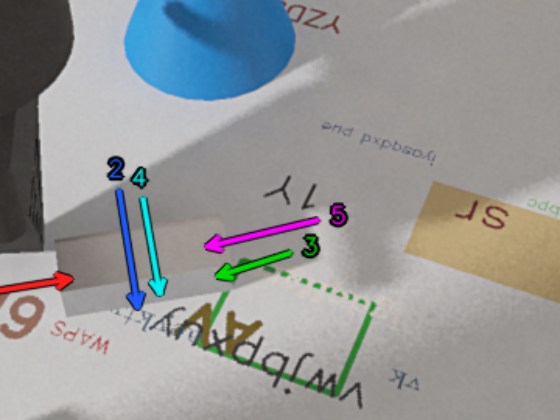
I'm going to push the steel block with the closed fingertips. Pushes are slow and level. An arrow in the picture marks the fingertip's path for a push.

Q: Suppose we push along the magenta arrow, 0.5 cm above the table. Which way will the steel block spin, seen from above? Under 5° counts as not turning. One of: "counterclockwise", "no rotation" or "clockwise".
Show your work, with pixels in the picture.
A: The push goes from (317, 220) to (207, 246).
In the picture, it goes mostly left.
The center of mass is at (144, 265).
The push's line passes through the center of mass.
Pushing left, through the center of mass, slides it with almost no turn.
Answer: no rotation
